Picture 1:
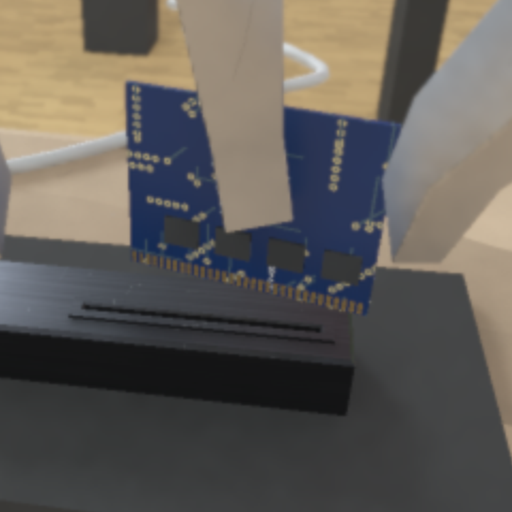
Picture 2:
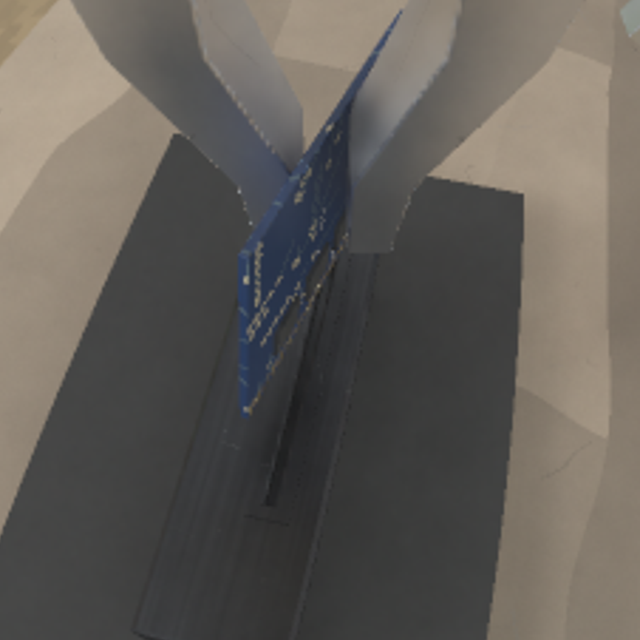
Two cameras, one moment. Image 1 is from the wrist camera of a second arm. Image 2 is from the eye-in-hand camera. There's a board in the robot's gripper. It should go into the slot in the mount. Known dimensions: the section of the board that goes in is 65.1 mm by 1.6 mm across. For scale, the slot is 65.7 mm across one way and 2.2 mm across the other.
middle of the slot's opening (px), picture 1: (200, 316)
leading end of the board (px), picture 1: (244, 286)
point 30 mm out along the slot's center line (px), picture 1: (203, 225)
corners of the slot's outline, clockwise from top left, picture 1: (87, 303), (318, 325), (318, 330), (85, 308)
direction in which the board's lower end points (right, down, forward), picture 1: [0.02, 0.81, 0.59]
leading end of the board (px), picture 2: (312, 294)
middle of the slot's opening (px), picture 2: (305, 365)
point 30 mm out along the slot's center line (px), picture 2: (308, 290)
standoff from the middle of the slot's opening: 11.2 mm
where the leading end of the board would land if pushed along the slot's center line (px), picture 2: (311, 321)
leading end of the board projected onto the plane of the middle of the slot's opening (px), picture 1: (242, 318)
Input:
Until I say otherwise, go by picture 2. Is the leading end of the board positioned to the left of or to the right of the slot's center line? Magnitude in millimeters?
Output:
0.9 mm right
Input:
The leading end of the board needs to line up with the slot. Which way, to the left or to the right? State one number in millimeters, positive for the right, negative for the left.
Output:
-0.9
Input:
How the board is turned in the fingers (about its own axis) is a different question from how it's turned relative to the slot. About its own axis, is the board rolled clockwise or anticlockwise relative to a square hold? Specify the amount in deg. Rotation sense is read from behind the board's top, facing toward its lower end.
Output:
24° clockwise
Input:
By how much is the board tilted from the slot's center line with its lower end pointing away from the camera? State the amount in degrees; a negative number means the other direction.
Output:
1
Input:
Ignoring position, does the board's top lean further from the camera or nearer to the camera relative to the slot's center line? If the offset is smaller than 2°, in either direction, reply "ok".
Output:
ok
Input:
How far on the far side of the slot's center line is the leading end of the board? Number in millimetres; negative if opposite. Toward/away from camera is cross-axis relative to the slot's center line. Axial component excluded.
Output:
11.5
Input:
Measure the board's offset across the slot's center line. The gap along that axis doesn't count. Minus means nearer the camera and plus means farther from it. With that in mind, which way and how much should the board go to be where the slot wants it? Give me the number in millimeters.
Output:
-11.5 mm
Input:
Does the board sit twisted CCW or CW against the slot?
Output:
It sits twisted 13° CW.
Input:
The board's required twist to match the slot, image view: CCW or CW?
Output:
CCW
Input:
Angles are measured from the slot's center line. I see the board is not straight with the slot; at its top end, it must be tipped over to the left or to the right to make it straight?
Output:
It must be tipped to the left.
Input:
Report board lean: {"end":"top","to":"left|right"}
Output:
{"end":"top","to":"right"}
